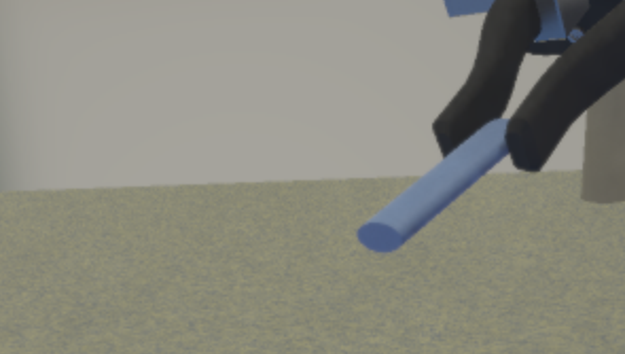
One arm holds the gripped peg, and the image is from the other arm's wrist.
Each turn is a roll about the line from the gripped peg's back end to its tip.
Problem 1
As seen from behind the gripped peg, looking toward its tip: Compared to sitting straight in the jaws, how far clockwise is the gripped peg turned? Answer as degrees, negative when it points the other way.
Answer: 14

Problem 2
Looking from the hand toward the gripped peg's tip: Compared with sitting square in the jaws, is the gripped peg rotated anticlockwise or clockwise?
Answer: Clockwise

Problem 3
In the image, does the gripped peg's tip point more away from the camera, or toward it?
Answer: Toward

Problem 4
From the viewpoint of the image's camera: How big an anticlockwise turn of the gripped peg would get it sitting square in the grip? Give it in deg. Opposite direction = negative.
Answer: -14

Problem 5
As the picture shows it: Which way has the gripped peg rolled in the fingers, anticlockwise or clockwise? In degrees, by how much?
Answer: Anticlockwise, 14°
